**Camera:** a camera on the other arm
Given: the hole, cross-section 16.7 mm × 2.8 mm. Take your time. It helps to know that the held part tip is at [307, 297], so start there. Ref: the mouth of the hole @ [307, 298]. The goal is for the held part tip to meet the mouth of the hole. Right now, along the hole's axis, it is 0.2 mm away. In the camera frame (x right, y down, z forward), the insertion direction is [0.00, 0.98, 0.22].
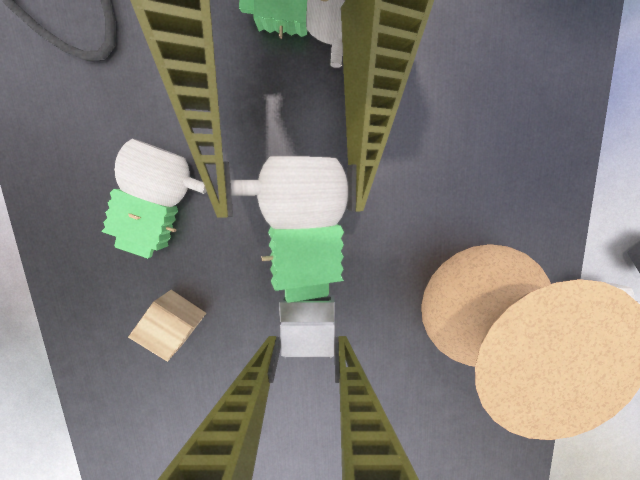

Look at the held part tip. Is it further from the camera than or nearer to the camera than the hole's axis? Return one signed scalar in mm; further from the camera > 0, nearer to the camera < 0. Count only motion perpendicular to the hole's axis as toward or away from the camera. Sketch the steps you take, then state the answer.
Leading end at [307, 297], hole at [307, 298]
Gap along the axis ≈ 0.2 mm
Pushed straight in, it lands at [307, 298]
Its miss has a component of 0.1 px further from the camera
Scale that way ≈ 1.15 px/mm
Offset = 0.1 / 1.15 = 0.1 mm
So: 0.1
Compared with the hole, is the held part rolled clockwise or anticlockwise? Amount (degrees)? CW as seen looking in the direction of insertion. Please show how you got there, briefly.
Across its leading end, its midline runs from [287, 301] to [327, 294]
Matched to the hole, that would run from [286, 298] to [328, 297]
So it's rolled about 21° anticlockwise
So: anticlockwise, 21 degrees
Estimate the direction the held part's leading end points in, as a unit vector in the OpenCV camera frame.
[0.00, 0.98, 0.22]
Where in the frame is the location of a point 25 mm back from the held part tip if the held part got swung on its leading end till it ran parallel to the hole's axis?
[306, 233]
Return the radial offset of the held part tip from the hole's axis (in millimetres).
0.1 mm
